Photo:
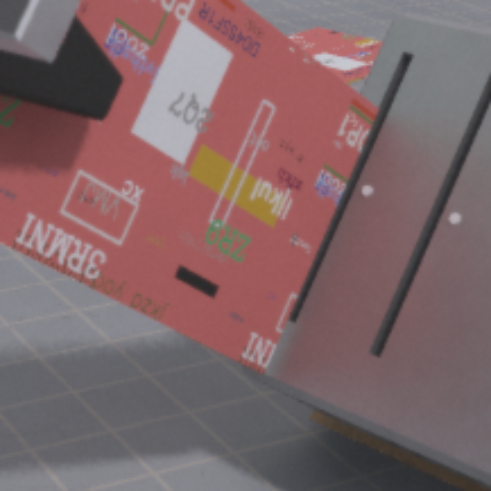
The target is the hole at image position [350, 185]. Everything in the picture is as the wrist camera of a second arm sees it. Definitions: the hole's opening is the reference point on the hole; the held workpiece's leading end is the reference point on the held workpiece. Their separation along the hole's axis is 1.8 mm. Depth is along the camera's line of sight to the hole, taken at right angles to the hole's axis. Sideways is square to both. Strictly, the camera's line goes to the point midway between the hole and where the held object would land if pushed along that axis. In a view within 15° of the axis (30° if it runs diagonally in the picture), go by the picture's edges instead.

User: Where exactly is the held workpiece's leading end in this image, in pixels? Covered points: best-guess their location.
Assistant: (320, 240)
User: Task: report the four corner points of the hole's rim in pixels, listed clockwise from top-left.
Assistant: (403, 51), (414, 54), (295, 323), (284, 318)
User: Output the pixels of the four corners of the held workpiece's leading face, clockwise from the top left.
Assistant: (372, 115), (376, 116), (267, 368), (263, 366)
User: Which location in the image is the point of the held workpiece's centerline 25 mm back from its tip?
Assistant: (244, 191)
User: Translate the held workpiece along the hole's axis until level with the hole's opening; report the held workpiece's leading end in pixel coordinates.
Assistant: (325, 243)
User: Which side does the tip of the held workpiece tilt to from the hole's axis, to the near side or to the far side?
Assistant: Near side
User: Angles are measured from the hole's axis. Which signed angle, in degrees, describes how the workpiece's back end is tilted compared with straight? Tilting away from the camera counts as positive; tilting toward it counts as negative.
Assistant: +4°
